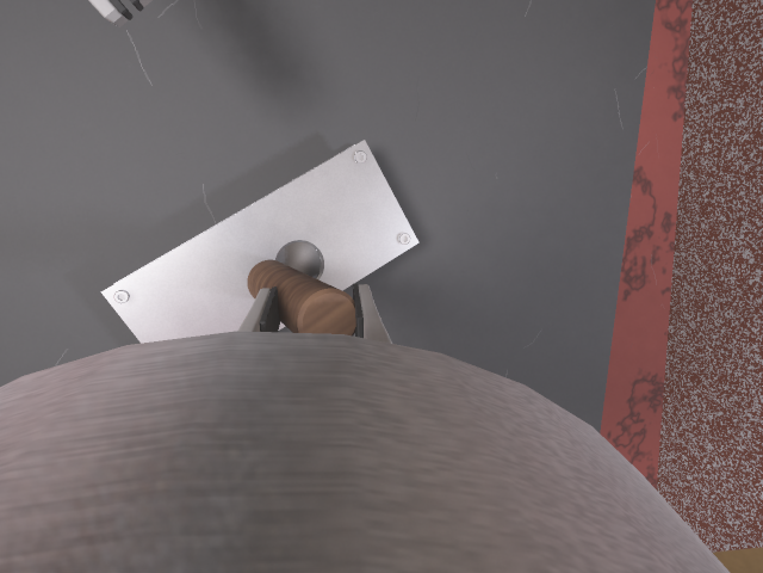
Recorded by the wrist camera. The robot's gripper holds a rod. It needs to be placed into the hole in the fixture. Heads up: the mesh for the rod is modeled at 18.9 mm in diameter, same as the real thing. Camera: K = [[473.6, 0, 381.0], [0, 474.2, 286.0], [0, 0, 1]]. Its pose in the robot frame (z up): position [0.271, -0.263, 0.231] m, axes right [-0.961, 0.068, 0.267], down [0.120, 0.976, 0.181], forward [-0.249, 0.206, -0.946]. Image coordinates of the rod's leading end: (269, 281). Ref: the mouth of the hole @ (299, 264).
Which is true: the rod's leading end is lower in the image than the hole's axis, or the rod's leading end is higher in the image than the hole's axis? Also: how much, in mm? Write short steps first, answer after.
Tip at (269, 281), hole at (299, 264)
Gap along the axis ≈ 2.7 mm
Pushed straight in, it lands at (268, 280)
Its miss has a component of 14.3 px toward the bottom of the picture
Scale that way ≈ 2.27 px/mm
Offset = 14.3 / 2.27 = 6.3 mm
=> lower, 6.3 mm

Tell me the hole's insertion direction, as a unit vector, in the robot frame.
[0.00, 0.00, -1.00]

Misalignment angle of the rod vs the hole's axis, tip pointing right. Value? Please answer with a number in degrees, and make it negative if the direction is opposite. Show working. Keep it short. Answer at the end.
Tip at (269, 281)
50 mm back along its center line: (304, 304)
If it were straight, that would be at (275, 307)
The difference has a component of 28.7 px right
At about 3.06 px/mm, that's 28.7 / 3.06 = 9.4 mm
Its back end leans asin(9.4 / 50) = 11° that way, so its tip points left
=> -11

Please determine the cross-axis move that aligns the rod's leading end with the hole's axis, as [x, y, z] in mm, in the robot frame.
[-14.0, -5.3, 0.0]

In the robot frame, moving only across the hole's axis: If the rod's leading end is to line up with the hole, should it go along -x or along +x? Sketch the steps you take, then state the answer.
Move right ≈ 13.6 mm, along [-1.00, 0.07, 0.00]
Move toward the bottom of the picture ≈ -6.3 mm, along [0.07, 1.00, 0.00]
x: 13.6 × -1.0 + -6.3 × 0.07 = -14.0 mm
=> -x

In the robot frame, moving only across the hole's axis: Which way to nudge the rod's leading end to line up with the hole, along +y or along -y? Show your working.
Move right ≈ 13.6 mm, along [-1.00, 0.07, 0.00]
Move toward the bottom of the picture ≈ -6.3 mm, along [0.07, 1.00, 0.00]
y: 13.6 × 0.07 + -6.3 × 1.0 = -5.3 mm
=> -y
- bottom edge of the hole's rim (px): (300, 286)
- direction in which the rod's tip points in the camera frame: [-0.44, -0.16, 0.88]
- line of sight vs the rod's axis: 16°
